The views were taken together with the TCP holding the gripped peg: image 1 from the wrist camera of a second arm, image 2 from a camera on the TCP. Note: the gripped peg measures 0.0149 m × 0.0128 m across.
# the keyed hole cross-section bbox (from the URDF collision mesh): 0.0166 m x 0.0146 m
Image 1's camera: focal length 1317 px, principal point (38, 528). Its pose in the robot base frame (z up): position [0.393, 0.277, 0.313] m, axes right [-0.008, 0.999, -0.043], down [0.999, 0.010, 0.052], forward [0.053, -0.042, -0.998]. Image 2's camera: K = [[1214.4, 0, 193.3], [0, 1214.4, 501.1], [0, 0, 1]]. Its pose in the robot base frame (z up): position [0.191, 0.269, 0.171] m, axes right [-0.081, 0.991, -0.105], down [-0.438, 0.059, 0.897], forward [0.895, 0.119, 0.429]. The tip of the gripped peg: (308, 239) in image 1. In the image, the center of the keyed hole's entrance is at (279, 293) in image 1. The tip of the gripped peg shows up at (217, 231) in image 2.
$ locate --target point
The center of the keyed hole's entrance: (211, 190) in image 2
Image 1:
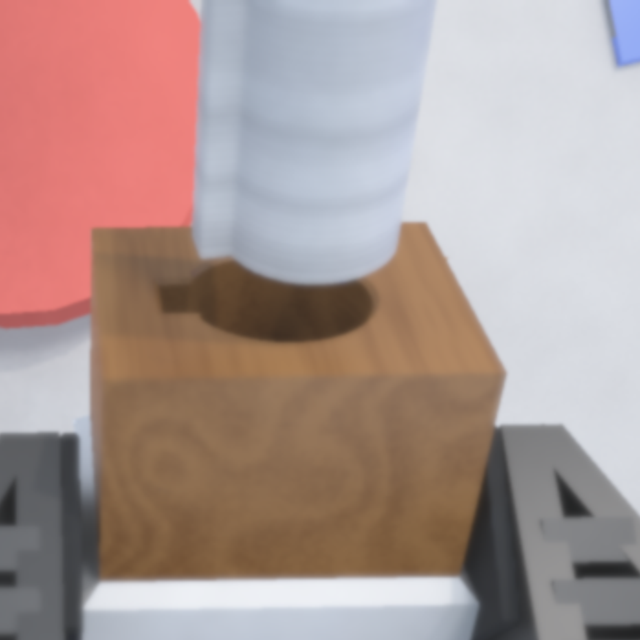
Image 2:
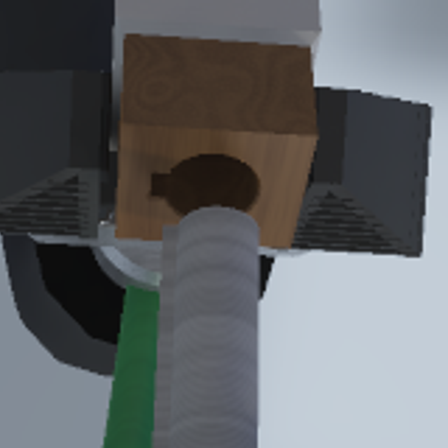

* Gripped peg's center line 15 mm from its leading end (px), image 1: (329, 41)
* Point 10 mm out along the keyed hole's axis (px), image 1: (292, 172)
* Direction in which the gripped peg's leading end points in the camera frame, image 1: [0.04, 0.73, 0.68]
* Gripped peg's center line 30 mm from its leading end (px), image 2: (213, 401)
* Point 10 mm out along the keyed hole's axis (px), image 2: (212, 239)
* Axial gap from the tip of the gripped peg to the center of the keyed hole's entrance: 5.8 mm
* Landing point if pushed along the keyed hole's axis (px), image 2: (217, 202)
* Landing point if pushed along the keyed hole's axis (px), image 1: (300, 309)
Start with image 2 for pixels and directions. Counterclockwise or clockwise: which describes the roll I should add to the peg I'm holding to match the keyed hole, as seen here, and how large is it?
Clockwise, 5°.
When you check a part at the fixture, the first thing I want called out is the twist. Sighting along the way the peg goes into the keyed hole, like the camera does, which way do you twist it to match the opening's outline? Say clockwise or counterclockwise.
clockwise
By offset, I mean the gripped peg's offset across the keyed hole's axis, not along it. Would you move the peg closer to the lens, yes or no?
Yes
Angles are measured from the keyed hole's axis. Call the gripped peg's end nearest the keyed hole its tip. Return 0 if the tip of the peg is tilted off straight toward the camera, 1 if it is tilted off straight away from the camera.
0
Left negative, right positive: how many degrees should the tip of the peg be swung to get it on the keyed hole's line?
-2°
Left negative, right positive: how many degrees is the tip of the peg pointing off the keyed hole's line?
2°
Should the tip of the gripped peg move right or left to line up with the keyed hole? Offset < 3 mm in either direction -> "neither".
neither
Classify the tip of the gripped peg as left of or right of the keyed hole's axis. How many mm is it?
Right, 0.9 mm
